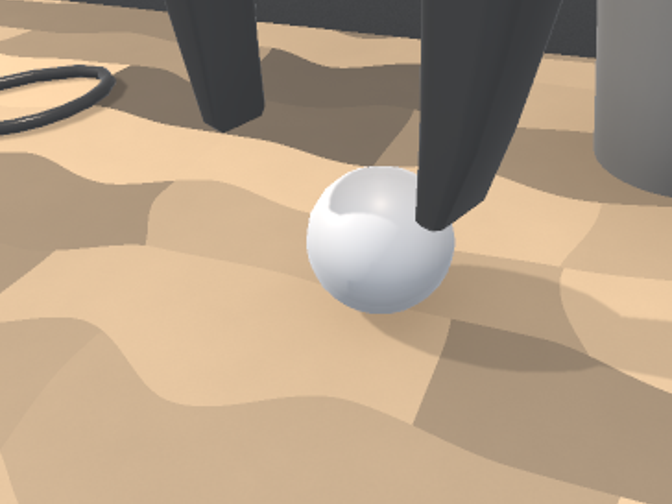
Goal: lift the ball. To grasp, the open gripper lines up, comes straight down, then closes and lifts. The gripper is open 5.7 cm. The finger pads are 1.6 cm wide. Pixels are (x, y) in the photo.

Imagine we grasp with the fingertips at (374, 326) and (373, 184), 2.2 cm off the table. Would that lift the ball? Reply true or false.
true
